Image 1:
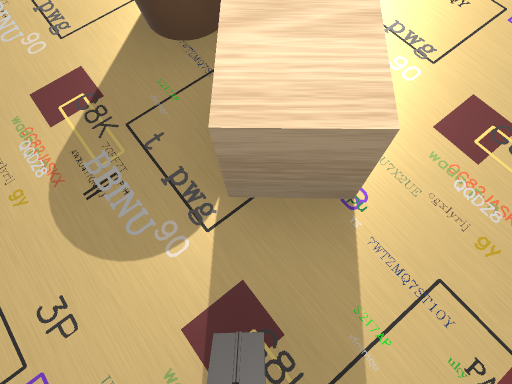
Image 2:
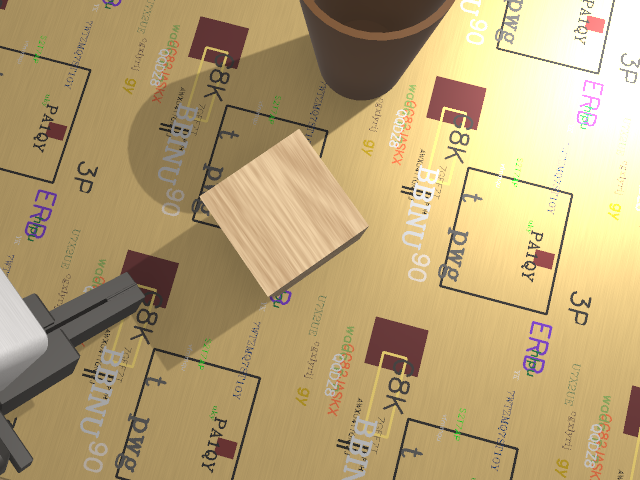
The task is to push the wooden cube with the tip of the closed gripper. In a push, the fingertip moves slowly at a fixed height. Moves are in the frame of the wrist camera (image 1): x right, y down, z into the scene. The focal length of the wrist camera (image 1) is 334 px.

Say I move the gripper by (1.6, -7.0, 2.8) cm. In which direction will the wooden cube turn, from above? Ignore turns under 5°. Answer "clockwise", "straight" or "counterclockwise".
straight

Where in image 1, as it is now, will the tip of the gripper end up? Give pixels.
(279, 167)

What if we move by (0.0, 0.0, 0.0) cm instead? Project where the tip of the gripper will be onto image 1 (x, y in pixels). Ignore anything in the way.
(239, 352)
